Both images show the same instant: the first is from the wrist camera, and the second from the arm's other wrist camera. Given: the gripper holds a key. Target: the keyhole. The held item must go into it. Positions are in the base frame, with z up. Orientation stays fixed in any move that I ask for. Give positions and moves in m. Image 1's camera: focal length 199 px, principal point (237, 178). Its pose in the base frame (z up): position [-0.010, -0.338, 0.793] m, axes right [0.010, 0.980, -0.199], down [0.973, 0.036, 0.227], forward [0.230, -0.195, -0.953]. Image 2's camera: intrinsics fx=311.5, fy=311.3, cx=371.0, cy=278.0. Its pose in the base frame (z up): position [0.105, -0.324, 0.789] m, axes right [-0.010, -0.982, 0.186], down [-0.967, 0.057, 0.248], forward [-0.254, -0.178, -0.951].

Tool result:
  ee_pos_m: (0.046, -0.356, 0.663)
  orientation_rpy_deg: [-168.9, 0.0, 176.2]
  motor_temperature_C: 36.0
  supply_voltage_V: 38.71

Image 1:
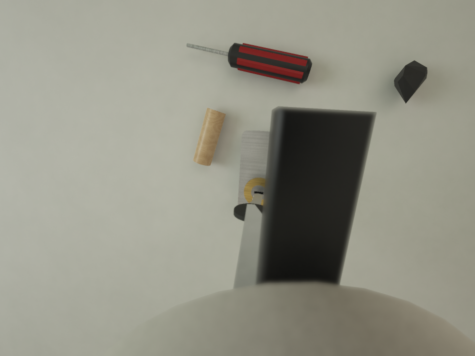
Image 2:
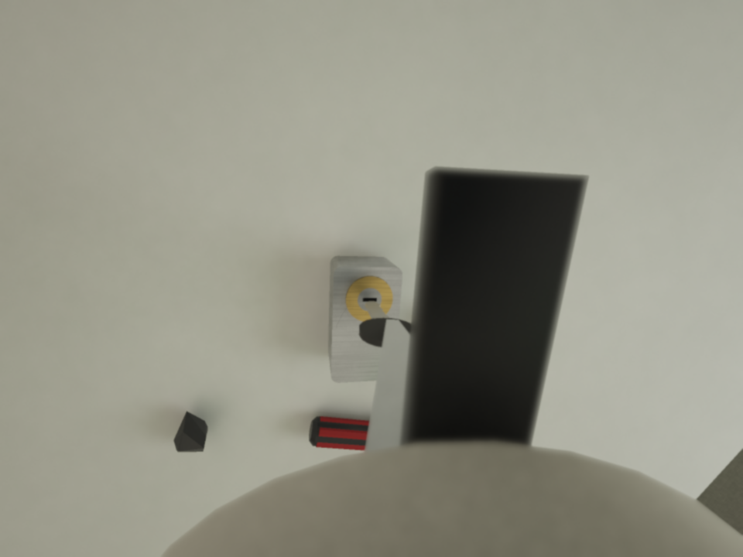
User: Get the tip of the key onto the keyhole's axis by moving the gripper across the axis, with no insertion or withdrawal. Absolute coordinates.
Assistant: (0.046, -0.356, 0.663)

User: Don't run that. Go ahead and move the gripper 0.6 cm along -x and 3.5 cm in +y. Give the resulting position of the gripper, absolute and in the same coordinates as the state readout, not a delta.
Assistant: (0.040, -0.321, 0.663)
